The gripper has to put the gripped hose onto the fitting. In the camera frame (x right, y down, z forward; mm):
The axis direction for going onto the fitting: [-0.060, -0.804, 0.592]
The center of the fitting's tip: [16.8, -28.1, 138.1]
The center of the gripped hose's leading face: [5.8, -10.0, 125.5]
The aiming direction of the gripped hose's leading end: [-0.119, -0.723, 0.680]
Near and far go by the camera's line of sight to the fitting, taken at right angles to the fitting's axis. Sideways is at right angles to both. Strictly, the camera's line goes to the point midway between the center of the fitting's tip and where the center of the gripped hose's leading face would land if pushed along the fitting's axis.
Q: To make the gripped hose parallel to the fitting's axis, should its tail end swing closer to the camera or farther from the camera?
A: Farther
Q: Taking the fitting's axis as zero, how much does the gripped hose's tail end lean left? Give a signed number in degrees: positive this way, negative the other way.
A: -4.6
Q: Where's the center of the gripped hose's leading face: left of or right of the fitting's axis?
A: Left
